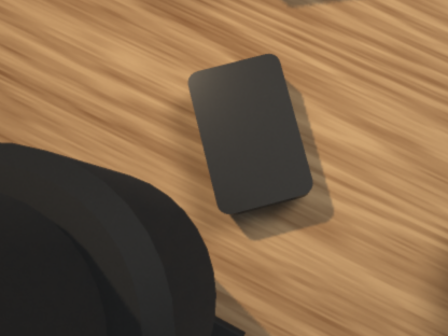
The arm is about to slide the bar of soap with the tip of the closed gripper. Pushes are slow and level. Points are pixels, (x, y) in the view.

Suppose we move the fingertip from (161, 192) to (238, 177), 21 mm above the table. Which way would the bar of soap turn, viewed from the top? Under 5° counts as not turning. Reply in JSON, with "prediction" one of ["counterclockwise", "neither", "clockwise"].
{"prediction": "counterclockwise"}
